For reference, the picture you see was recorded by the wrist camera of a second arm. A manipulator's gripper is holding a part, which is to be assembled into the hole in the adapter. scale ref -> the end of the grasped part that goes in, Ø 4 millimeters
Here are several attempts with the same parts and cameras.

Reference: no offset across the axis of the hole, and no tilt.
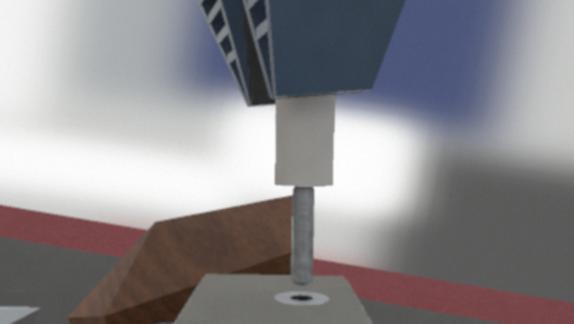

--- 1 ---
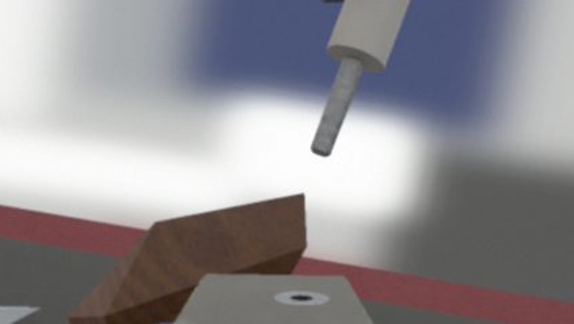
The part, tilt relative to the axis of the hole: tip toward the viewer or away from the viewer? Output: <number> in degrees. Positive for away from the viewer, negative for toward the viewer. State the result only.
-8
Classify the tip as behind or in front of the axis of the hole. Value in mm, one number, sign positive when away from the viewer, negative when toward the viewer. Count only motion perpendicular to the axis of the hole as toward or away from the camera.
-2
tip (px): [318, 155]
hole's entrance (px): [301, 298]

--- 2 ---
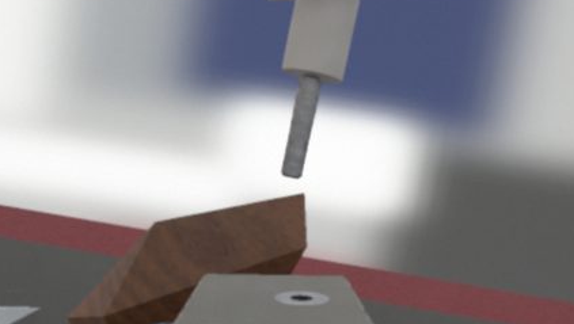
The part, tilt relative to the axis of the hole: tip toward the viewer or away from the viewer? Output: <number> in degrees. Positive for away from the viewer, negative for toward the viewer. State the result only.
0
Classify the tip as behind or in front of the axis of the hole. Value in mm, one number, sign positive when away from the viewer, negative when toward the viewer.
-2
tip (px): [290, 178]
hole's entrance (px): [301, 298]

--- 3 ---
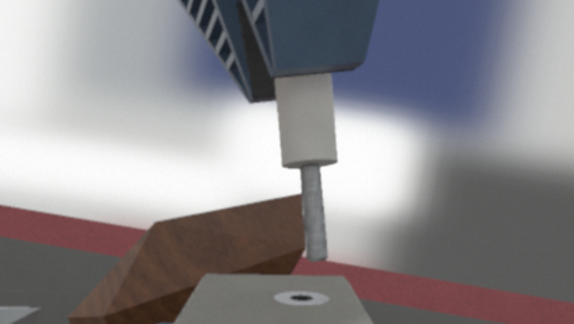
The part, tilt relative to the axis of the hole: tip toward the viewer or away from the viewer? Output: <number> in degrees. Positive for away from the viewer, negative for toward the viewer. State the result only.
-10
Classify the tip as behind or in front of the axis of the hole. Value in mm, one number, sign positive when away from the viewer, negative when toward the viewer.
1
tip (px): [317, 261]
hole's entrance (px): [301, 298]

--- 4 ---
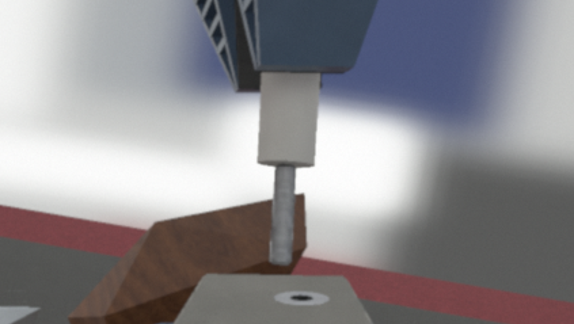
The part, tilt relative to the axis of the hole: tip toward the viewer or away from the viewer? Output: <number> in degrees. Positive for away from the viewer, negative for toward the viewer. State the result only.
-8
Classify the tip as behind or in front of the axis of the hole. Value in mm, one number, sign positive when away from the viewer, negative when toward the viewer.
-2
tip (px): [280, 264]
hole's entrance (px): [301, 298]

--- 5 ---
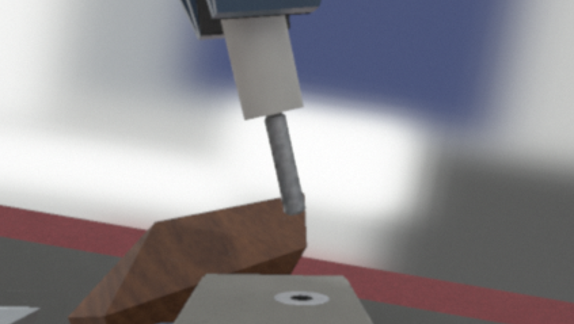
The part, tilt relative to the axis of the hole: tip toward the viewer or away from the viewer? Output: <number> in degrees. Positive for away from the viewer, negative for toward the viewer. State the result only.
5
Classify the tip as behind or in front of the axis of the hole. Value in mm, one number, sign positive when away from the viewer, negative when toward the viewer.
-1
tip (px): [295, 213]
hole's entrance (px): [301, 298]

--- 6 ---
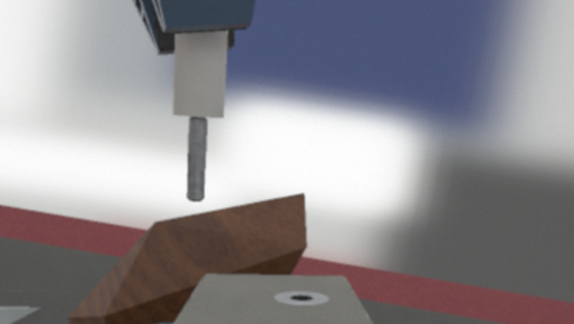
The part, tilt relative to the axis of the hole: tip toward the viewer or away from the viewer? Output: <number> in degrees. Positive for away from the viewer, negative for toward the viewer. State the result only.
5
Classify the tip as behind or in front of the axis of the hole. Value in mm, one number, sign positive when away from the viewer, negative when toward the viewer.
21
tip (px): [195, 200]
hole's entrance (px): [301, 298]

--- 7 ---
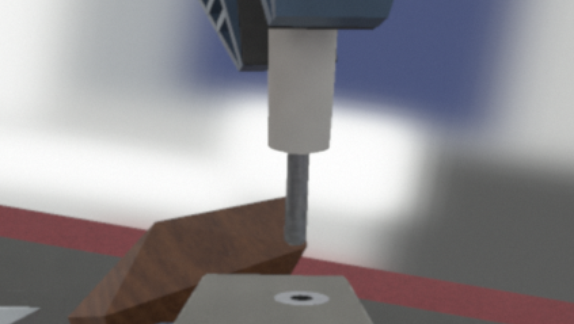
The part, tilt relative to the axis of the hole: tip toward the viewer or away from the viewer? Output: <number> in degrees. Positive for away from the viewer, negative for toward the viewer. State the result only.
16
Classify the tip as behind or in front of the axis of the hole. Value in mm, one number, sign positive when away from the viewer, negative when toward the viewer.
0
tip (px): [295, 242]
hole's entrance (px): [301, 298]
